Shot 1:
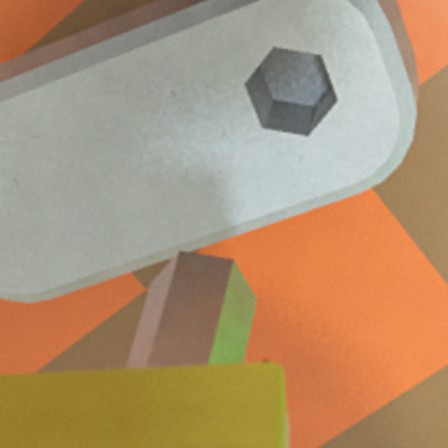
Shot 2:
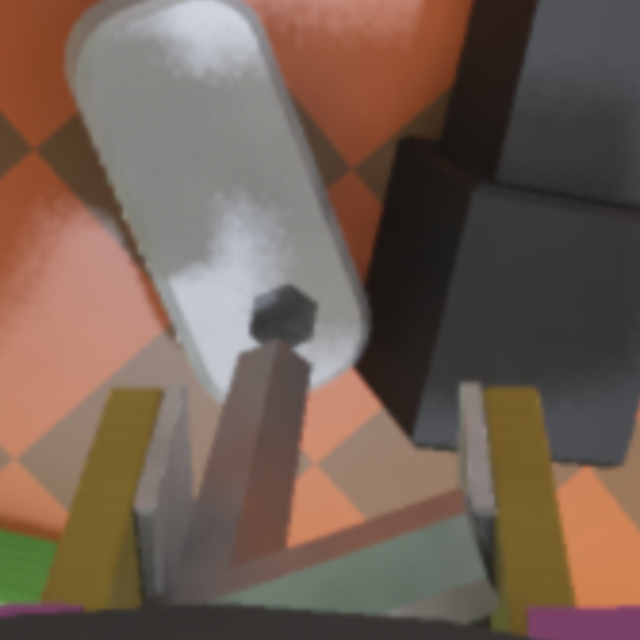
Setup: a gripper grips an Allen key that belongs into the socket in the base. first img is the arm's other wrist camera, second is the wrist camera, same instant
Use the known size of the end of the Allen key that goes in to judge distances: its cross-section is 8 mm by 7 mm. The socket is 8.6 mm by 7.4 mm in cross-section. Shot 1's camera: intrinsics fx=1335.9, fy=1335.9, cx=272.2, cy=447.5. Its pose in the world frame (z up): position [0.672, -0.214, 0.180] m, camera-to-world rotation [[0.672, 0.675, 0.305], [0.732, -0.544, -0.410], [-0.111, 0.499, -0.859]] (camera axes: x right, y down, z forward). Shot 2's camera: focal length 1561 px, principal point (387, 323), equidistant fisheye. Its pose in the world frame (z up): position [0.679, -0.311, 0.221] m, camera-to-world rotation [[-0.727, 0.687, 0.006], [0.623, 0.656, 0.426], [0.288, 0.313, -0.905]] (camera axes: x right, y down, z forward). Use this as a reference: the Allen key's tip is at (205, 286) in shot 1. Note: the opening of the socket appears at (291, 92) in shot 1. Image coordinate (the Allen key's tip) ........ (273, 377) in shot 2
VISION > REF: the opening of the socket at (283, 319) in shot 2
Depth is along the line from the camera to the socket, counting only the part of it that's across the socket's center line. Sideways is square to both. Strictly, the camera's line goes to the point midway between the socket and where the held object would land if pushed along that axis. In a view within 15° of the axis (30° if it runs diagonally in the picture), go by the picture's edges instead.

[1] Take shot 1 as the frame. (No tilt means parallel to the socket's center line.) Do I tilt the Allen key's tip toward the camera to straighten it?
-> No.

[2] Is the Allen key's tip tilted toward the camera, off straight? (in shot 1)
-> Yes.

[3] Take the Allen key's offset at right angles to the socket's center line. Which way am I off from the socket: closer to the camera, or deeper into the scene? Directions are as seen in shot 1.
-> Deeper into the scene.

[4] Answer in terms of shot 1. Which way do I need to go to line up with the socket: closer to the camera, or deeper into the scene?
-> Closer to the camera.

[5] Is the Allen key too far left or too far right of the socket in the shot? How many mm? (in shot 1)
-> Left, 0.9 mm

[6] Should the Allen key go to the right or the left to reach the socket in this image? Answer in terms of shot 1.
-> The right
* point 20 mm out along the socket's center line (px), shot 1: (265, 162)
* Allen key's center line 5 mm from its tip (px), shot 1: (193, 331)
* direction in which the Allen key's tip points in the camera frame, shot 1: [0.13, -0.73, 0.67]
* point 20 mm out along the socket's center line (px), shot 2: (328, 382)
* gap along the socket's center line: 27.2 mm
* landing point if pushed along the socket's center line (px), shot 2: (217, 291)
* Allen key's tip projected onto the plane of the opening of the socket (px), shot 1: (250, 170)
